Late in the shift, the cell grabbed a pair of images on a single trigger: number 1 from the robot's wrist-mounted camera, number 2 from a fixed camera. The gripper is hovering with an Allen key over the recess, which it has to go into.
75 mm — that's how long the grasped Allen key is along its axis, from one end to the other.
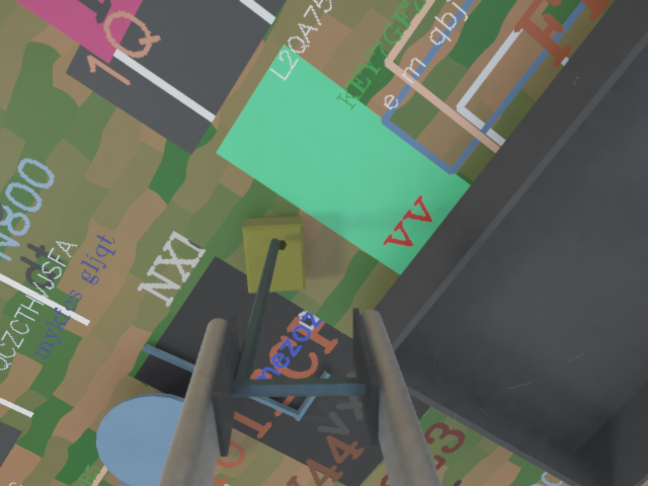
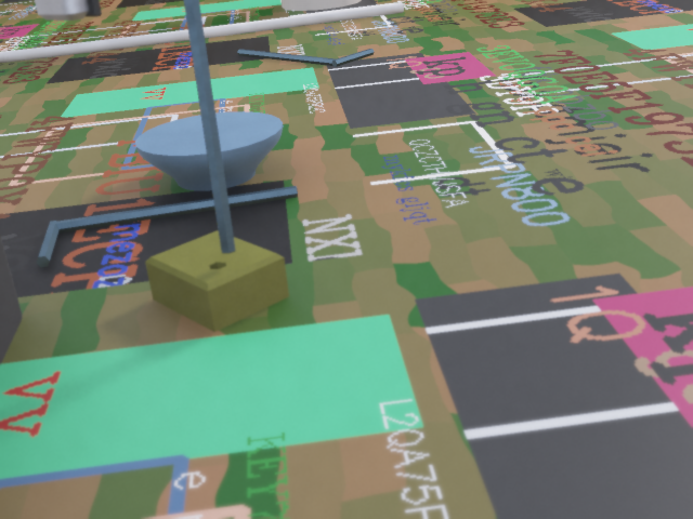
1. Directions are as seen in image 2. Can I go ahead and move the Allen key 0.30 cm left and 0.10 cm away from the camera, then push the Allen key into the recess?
Not yet. Tilt the Allen key's back end 7° toward the camera, pivoting on its tip. Then make that move, and slide it straight in.
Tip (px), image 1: [275, 242]
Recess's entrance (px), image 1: [281, 245]
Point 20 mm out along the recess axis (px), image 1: [280, 265]
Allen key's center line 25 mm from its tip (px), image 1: [267, 275]
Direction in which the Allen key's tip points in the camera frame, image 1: [0.02, -0.41, 0.91]
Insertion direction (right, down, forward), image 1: [-0.05, -0.32, 0.94]
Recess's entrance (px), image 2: [217, 265]
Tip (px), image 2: [228, 251]
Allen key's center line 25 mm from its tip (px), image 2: [212, 143]
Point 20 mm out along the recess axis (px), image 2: [203, 183]
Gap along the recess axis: 0.34 cm
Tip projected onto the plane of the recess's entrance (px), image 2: [230, 265]
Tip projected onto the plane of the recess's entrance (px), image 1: [275, 239]
